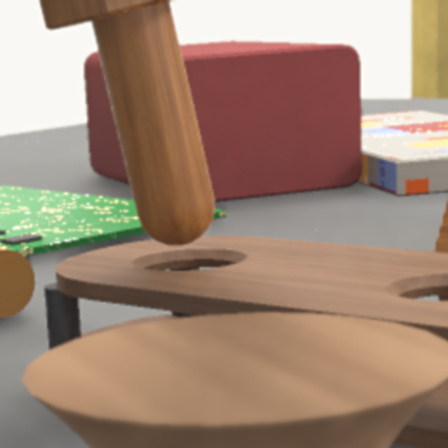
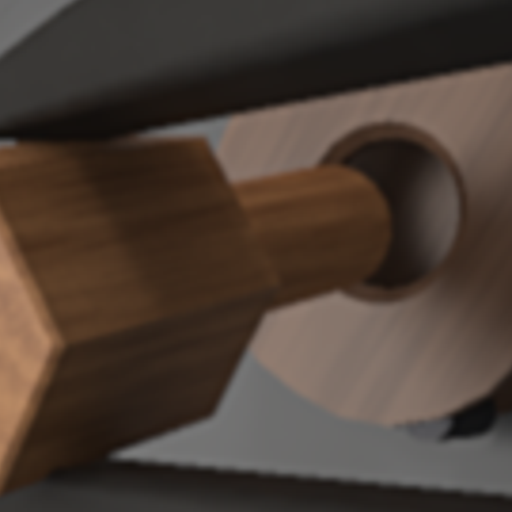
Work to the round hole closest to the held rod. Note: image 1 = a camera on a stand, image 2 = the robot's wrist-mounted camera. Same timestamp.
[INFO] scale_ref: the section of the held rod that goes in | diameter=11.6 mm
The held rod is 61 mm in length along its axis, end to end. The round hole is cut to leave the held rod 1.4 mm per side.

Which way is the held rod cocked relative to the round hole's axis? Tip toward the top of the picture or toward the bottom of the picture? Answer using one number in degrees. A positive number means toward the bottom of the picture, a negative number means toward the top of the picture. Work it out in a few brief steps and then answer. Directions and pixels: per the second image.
Tip at (356, 221)
50 mm back along its center line: (17, 305)
If it were straight, that would be at (11, 182)
The difference has a component of 121.1 px toward the bottom of the picture
At about 13.9 px/mm, that's 121.1 / 13.9 = 8.7 mm
Its rear end leans asin(8.7 / 50) = 10° that way, so its tip points toward the top of the picture
Answer: -10
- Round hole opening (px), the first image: (189, 259)
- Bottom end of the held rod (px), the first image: (184, 243)
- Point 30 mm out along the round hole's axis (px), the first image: (178, 48)
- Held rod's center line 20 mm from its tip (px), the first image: (152, 109)
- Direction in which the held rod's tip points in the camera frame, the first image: [0.23, 0.94, 0.27]
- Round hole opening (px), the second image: (381, 212)
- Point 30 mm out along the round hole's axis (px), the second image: (201, 190)
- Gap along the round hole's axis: 2.1 mm
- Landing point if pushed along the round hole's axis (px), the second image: (367, 222)
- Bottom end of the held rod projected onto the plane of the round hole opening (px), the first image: (185, 257)
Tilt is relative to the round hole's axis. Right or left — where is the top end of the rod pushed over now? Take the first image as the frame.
It is pushed over to the left.
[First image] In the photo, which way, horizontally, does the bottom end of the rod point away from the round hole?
Right
